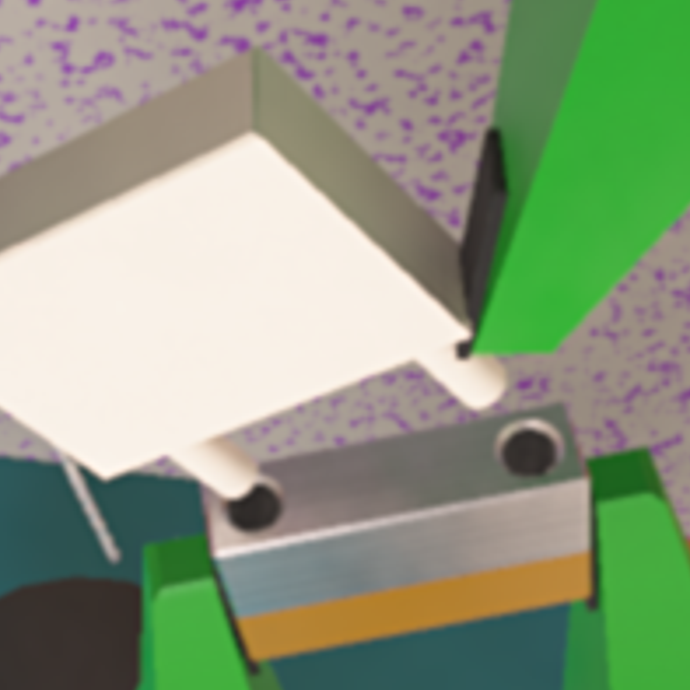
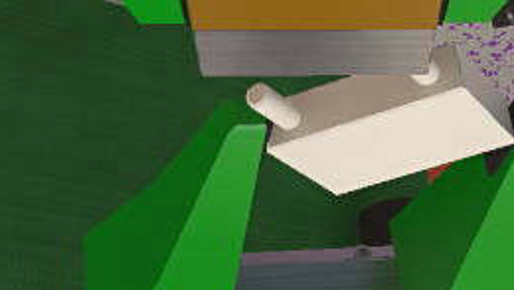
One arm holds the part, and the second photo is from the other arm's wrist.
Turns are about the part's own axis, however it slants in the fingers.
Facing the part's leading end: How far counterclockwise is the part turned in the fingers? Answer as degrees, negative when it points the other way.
1
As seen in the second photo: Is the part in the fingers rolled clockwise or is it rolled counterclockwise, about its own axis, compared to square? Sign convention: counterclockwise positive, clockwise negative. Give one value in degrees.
1
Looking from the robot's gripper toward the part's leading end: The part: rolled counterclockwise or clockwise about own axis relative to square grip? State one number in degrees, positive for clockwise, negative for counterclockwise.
1
